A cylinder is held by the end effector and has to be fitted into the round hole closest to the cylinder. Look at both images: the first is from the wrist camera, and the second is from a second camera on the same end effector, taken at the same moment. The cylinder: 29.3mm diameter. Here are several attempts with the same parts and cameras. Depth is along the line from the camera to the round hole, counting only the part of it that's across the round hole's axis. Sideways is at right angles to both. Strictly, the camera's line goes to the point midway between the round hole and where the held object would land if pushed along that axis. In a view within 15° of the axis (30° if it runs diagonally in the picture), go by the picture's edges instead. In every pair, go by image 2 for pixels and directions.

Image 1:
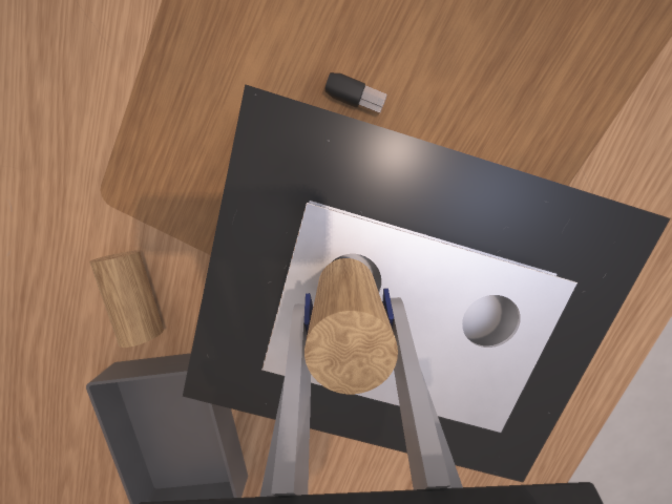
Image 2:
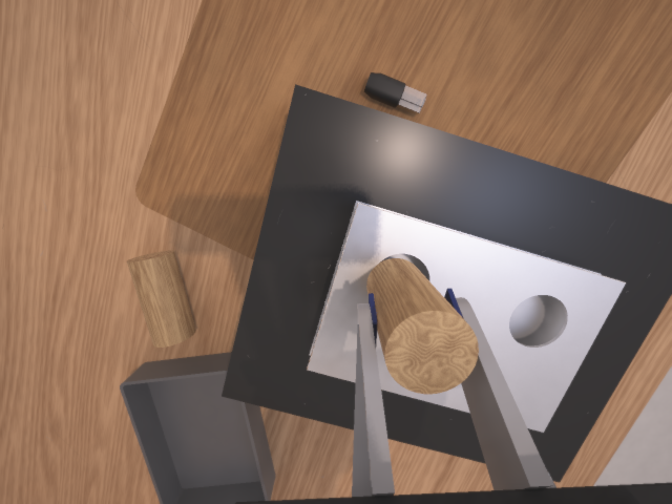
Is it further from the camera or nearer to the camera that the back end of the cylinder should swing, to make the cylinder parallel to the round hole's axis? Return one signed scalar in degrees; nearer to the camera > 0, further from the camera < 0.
0
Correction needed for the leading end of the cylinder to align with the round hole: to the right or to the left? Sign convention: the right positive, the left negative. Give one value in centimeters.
0.33
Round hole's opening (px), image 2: [400, 282]
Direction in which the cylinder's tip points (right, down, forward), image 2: [0.01, -0.23, 0.97]
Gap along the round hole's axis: 0.02 cm

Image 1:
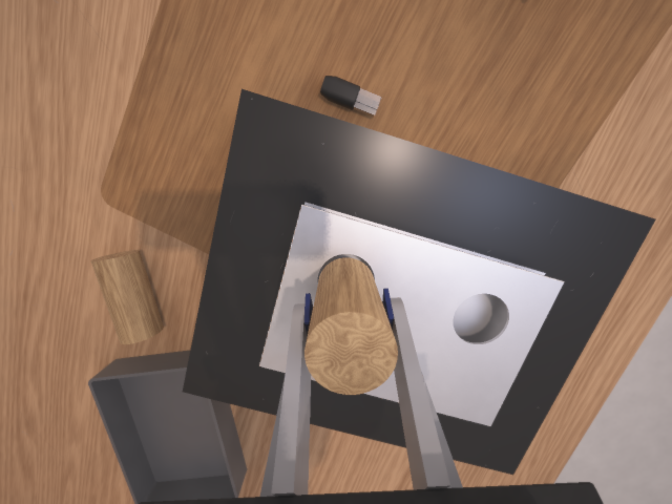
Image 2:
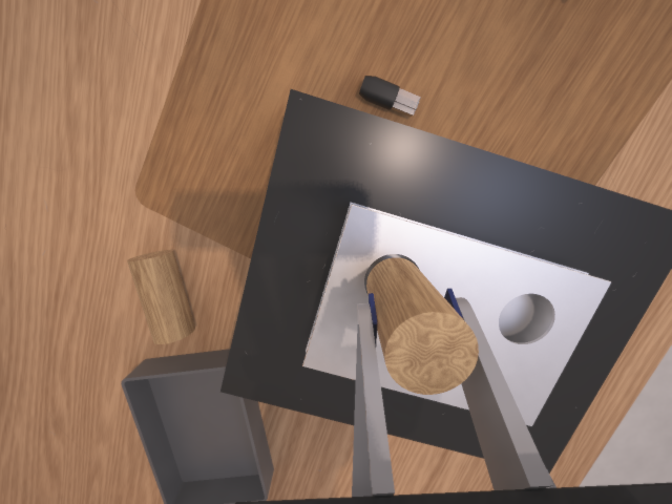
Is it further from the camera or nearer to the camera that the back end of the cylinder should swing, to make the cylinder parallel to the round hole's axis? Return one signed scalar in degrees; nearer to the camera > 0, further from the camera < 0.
0
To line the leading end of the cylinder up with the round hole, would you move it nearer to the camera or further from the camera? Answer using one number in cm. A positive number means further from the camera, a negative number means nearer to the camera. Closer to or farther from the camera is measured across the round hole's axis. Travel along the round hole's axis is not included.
0.00
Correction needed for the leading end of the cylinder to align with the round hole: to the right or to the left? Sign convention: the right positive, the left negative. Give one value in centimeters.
0.00
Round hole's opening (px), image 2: [393, 281]
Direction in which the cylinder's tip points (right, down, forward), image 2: [0.01, -0.24, 0.97]
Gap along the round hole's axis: 0.48 cm

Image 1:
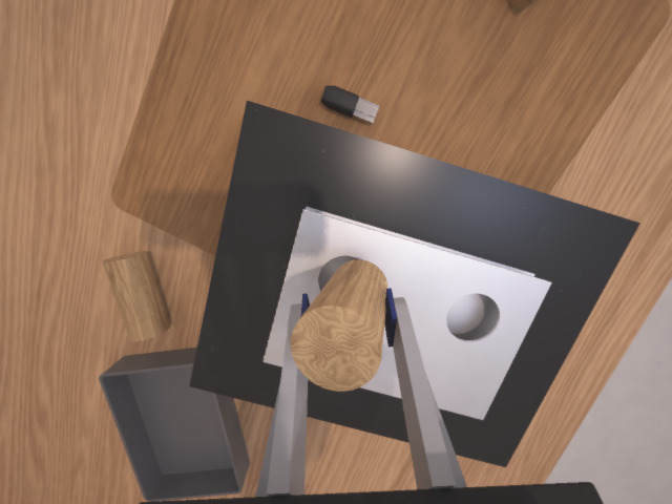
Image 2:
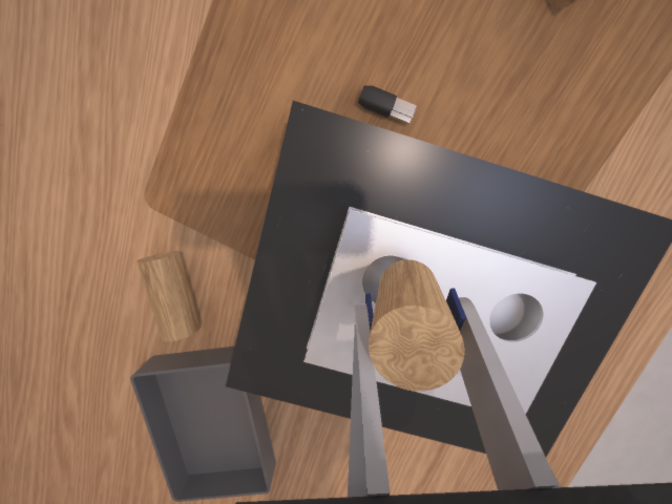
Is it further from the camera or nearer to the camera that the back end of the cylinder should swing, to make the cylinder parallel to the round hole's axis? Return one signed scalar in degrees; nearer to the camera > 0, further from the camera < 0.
-7
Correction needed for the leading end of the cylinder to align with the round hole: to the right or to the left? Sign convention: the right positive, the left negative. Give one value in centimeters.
-0.74
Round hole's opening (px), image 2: [389, 281]
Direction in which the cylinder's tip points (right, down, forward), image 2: [0.20, -0.20, 0.96]
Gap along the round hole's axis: 1.41 cm
